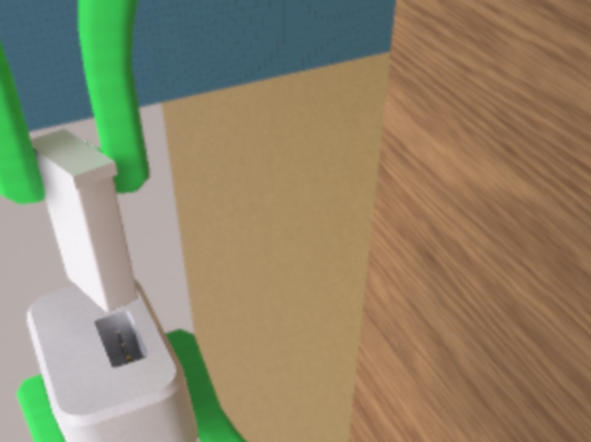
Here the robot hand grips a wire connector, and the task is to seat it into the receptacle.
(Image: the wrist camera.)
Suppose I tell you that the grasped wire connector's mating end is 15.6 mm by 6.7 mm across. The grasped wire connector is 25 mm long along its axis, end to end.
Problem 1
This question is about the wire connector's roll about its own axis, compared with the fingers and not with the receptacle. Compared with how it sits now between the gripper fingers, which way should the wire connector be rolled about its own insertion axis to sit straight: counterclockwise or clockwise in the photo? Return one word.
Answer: clockwise
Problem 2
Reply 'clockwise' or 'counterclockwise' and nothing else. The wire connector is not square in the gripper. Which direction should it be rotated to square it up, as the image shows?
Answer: clockwise
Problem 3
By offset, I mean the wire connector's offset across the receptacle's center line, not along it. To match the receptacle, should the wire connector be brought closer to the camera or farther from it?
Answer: Closer
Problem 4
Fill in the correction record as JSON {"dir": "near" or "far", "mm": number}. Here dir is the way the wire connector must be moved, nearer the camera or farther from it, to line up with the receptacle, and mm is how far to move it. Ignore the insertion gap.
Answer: {"dir": "near", "mm": 5.5}
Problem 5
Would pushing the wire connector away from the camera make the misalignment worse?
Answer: Yes
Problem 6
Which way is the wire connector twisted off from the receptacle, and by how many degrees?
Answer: Counterclockwise, 16°
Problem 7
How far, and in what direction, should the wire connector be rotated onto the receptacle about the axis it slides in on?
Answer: 16 degrees clockwise
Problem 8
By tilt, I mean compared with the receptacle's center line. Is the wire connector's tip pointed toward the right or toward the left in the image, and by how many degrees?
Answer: Toward the left, 3°
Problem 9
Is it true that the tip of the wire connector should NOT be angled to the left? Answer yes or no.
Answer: yes
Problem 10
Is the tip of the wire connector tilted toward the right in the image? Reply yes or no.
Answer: no
